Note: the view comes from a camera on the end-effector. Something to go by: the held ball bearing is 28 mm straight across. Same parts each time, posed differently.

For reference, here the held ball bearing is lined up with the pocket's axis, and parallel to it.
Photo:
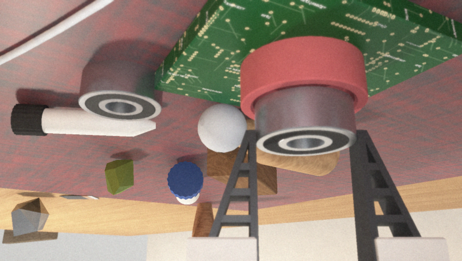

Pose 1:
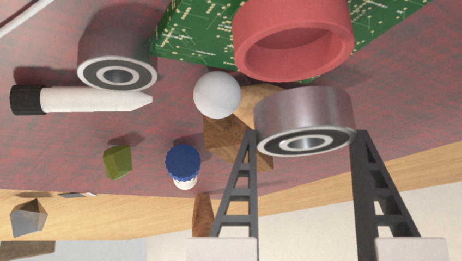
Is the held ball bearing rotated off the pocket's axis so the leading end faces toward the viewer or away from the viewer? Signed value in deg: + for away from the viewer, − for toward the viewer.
-0.2
